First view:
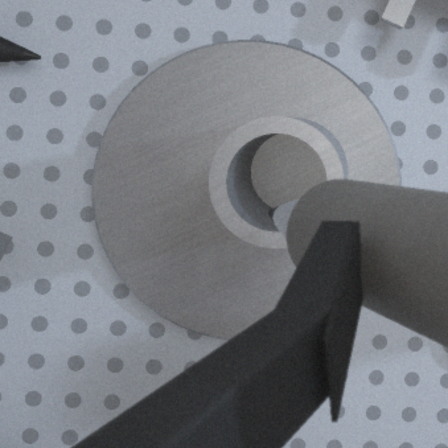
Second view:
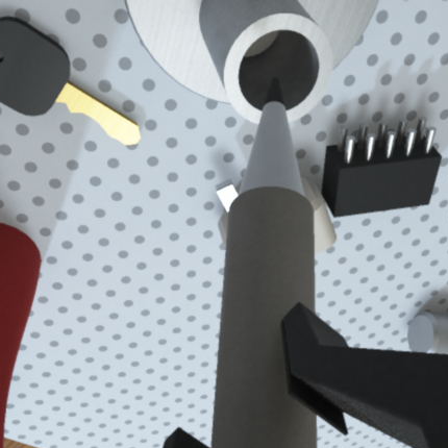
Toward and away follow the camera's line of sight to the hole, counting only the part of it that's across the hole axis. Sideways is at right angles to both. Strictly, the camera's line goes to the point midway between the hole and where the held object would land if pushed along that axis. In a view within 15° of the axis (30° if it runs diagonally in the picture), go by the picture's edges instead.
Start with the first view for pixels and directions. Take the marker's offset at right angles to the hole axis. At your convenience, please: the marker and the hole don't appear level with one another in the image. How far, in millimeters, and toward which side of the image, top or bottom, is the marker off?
Toward the bottom, 5.5 mm

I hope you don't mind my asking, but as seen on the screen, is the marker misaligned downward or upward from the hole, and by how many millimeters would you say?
Downward, 5.5 mm

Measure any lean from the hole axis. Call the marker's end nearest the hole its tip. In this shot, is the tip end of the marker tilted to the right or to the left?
It's tilted to the left.

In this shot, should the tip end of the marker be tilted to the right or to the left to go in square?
It should be tilted to the right.
